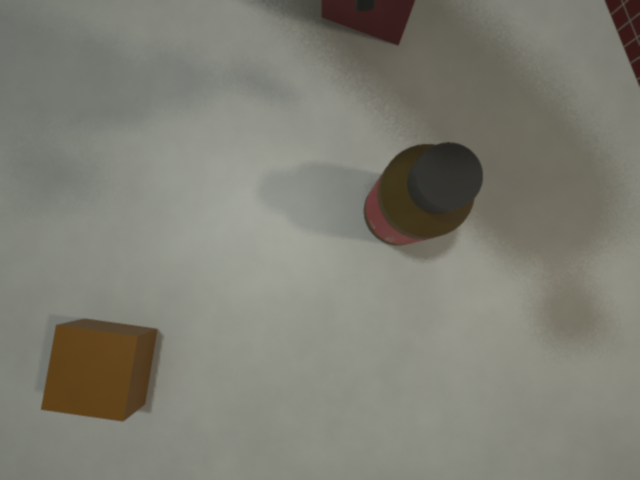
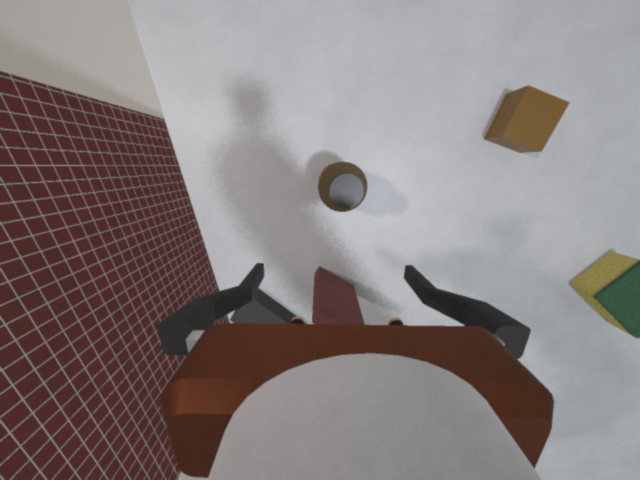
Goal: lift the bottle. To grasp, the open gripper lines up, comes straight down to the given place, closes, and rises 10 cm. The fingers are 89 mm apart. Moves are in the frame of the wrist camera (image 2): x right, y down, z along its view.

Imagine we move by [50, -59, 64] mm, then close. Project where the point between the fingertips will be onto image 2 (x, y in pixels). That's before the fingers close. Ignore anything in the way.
[385, 197]

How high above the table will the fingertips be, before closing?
92 mm

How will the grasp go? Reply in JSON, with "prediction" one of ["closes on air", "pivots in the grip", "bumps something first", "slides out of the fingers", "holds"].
{"prediction": "bumps something first"}
